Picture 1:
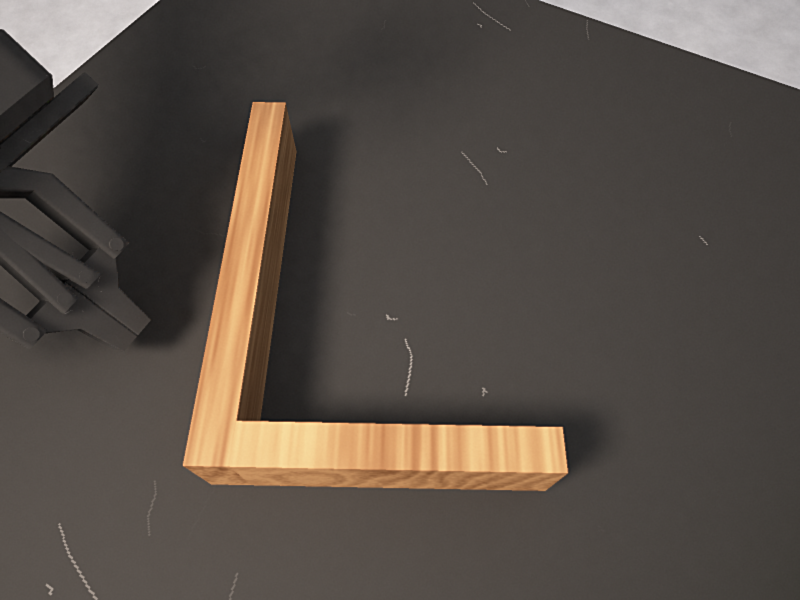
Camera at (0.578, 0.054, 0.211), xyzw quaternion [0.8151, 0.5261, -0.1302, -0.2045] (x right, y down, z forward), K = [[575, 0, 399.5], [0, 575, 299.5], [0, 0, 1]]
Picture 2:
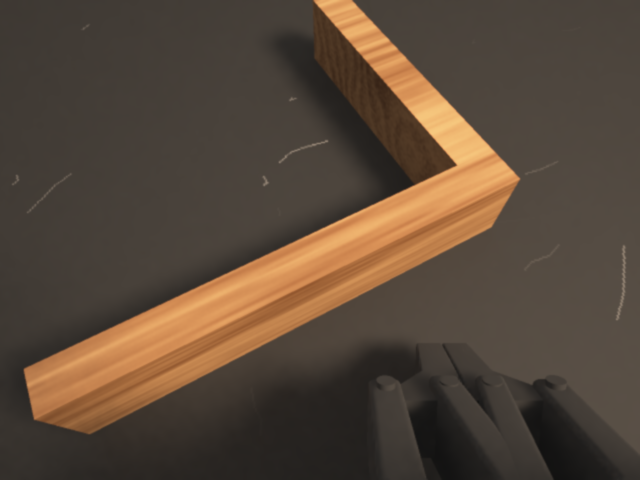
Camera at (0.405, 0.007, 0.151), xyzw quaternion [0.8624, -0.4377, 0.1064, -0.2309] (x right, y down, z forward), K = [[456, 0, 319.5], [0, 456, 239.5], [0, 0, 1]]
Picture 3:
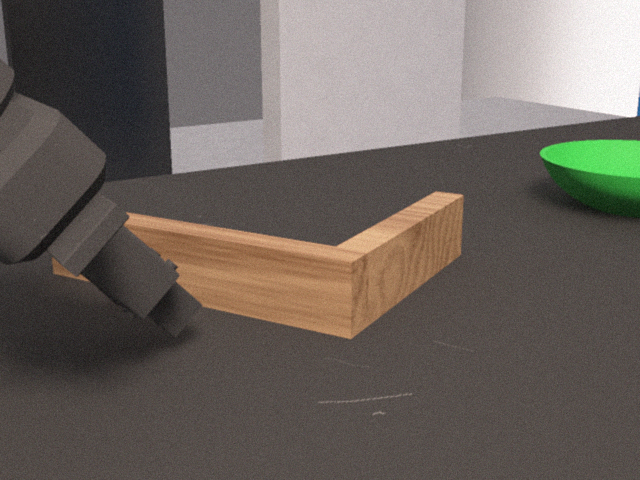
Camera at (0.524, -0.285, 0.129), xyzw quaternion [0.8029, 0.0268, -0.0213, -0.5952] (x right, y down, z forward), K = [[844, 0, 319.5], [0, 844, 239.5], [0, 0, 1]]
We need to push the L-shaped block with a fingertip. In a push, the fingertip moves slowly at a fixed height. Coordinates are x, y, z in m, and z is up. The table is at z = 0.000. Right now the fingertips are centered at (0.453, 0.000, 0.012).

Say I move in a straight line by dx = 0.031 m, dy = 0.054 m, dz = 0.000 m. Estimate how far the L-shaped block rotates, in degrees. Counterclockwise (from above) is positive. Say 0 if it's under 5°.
0

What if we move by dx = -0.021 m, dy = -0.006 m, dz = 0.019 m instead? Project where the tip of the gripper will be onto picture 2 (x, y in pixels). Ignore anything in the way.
(435, 430)

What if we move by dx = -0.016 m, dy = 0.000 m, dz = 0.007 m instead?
(417, 407)
